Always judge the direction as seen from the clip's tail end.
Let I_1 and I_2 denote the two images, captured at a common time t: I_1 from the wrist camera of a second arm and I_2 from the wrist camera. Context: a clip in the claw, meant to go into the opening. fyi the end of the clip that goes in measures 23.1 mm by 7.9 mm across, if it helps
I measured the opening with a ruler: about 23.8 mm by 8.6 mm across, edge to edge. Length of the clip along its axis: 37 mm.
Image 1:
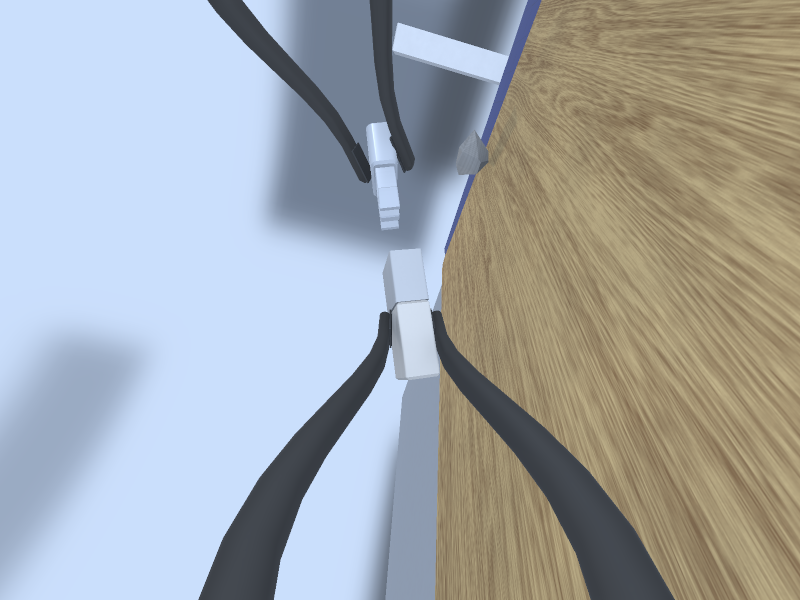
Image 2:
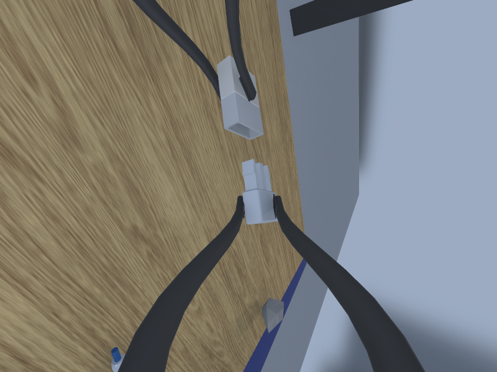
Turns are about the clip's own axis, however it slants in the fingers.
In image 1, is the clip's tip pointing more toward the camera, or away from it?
Toward

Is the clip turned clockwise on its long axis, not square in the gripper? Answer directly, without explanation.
No
